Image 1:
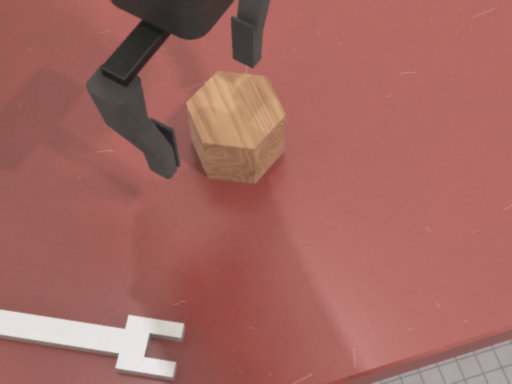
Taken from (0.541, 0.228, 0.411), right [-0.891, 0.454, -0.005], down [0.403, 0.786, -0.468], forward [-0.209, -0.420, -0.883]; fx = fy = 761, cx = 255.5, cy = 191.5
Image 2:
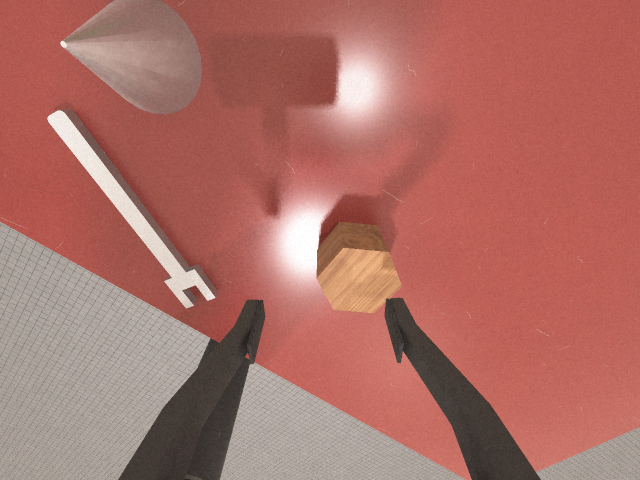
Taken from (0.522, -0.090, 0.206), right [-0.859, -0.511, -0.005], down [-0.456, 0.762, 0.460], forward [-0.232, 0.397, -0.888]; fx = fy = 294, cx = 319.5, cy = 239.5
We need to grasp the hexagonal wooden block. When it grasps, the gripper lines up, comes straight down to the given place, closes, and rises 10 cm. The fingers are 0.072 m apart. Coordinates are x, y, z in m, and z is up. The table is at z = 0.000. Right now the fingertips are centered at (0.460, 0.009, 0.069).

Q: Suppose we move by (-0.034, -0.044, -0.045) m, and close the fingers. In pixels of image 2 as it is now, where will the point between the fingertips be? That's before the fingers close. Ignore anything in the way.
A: (398, 241)

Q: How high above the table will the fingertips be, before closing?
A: 0.024 m

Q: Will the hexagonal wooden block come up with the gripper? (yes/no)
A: no
